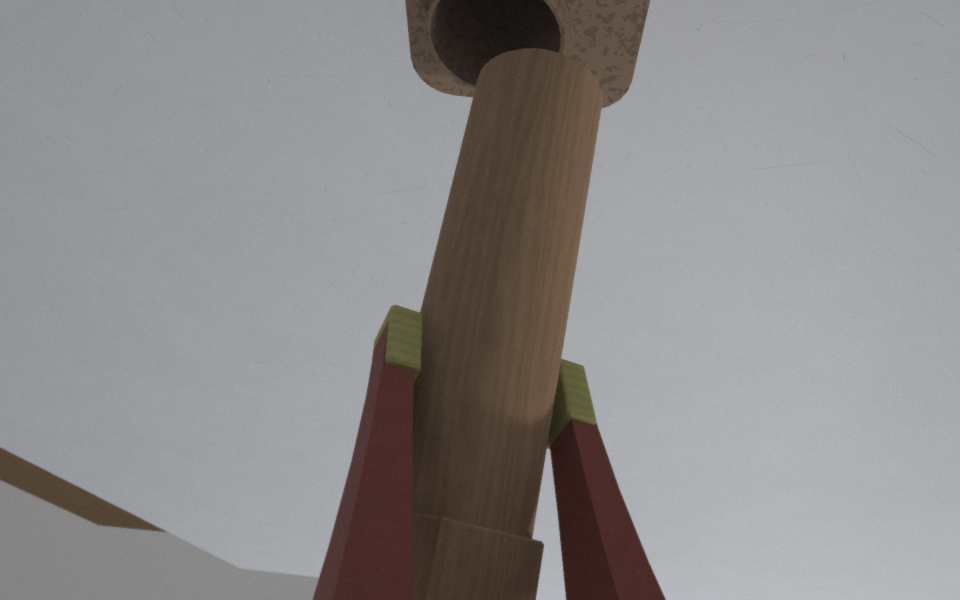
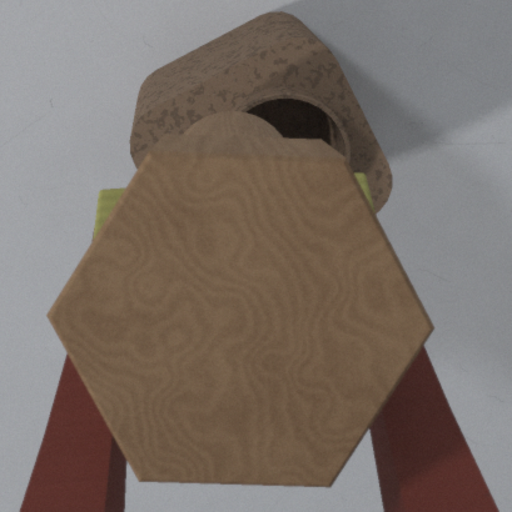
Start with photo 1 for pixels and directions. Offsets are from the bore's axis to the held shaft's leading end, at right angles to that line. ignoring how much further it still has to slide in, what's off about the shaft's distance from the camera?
it's too far
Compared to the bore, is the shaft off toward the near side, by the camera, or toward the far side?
Toward the far side, 5 mm.
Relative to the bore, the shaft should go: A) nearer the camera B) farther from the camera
A
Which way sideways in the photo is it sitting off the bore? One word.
right
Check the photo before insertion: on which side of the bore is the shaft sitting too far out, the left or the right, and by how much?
The right, 13 mm
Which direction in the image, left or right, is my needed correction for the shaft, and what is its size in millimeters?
Left, 13 mm
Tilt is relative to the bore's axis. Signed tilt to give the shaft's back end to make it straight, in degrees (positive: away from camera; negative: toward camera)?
-11°
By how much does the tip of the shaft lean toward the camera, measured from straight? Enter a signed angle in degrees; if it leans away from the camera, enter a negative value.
11°
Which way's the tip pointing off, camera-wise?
Toward the camera.
